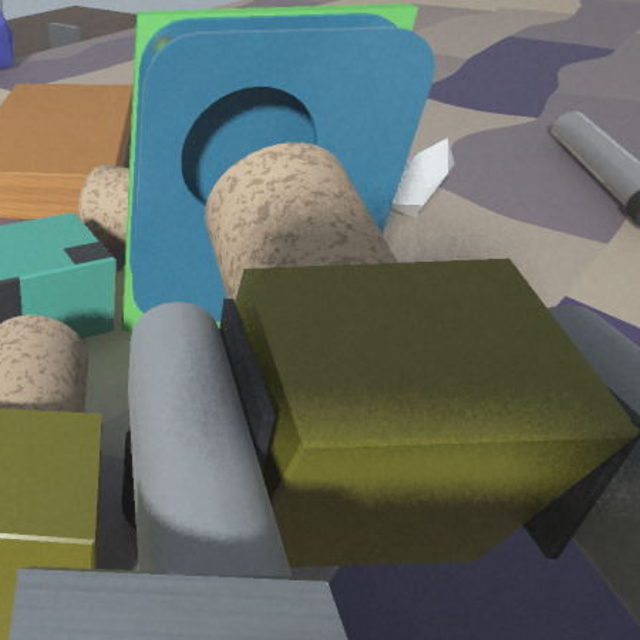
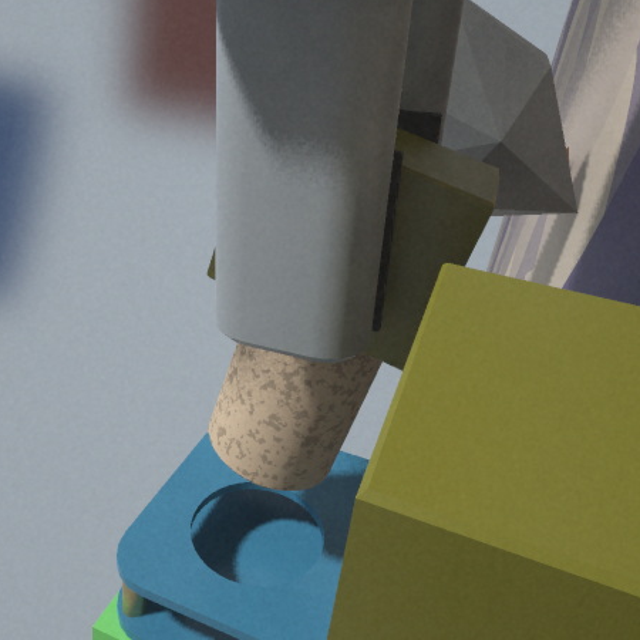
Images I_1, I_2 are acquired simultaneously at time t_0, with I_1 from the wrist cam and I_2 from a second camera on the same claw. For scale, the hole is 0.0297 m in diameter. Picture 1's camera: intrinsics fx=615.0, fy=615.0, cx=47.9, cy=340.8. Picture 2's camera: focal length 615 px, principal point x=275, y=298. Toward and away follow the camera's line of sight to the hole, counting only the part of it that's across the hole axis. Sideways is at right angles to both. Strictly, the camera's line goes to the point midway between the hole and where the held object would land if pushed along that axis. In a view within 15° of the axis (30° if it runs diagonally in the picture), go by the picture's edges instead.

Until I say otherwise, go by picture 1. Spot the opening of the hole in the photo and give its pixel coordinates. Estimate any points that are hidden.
x=247, y=155

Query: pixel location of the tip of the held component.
x=271, y=197

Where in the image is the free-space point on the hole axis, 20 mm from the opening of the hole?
x=268, y=192

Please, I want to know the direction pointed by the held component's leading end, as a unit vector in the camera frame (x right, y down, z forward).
[-0.02, -0.76, 0.65]

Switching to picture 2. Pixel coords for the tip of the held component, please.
x=268, y=448

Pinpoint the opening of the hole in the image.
x=257, y=529

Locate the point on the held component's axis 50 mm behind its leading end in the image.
x=358, y=231

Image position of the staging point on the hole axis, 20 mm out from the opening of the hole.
x=266, y=458

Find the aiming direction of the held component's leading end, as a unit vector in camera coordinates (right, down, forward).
[-0.31, 0.85, 0.43]

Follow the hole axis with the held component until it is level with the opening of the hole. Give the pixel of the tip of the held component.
x=257, y=529

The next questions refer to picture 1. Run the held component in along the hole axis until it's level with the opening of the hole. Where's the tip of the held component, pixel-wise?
x=247, y=155

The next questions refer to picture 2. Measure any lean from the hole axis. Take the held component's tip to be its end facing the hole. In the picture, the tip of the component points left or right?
left

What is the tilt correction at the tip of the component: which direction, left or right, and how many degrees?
Right, 12°

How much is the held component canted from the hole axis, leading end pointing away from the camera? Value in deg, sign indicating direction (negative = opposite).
0
